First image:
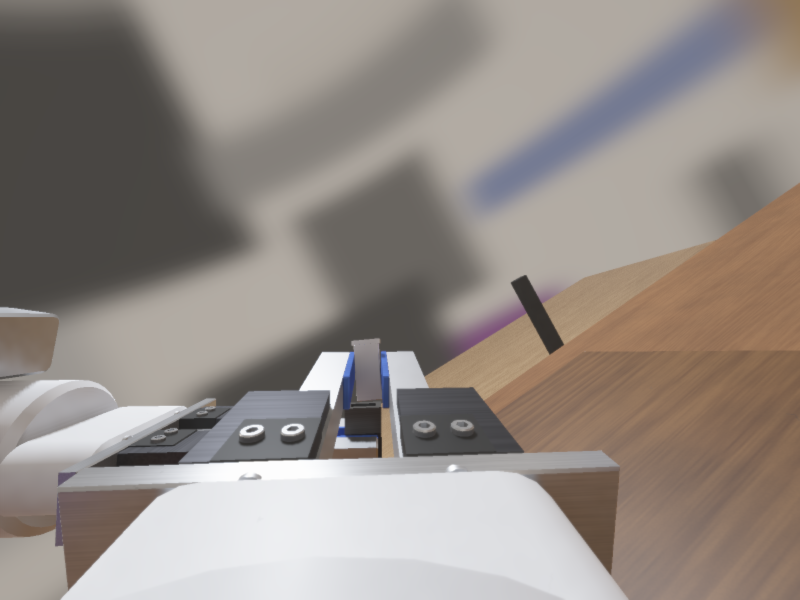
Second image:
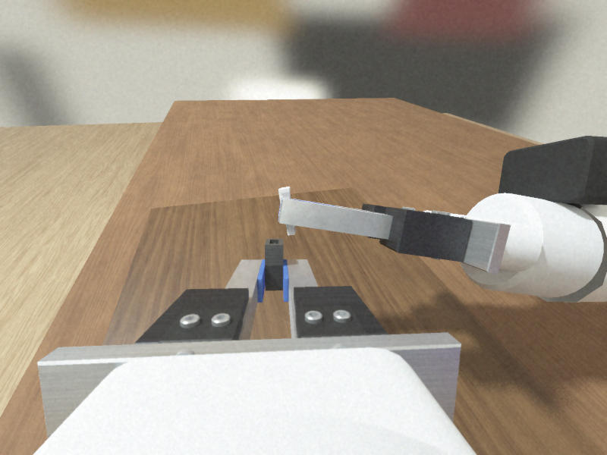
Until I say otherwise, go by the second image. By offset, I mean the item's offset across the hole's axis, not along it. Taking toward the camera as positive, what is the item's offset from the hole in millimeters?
-3.6 mm

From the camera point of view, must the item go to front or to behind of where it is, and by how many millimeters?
To front, 3.6 mm

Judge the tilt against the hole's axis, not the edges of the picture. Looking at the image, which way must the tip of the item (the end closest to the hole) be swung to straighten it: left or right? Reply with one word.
left

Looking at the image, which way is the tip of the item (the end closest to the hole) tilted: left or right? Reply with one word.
right

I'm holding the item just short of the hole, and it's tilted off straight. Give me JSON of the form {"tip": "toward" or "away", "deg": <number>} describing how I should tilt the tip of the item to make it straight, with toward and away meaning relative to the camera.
{"tip": "toward", "deg": 4}

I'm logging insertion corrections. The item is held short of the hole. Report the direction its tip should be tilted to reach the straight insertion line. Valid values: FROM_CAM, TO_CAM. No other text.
TO_CAM

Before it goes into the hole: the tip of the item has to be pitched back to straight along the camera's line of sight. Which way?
Toward the lens

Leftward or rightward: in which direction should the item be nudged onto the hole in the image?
Leftward
